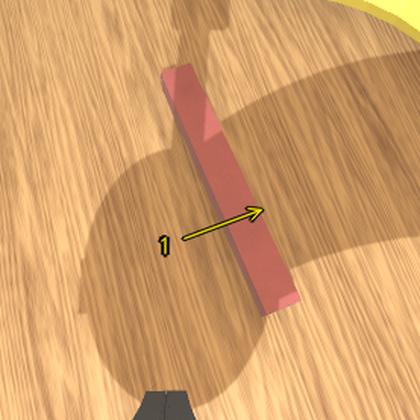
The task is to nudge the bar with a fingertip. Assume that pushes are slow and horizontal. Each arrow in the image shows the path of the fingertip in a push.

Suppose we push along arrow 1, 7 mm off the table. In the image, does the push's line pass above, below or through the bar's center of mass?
Below it

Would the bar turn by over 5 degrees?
Yes
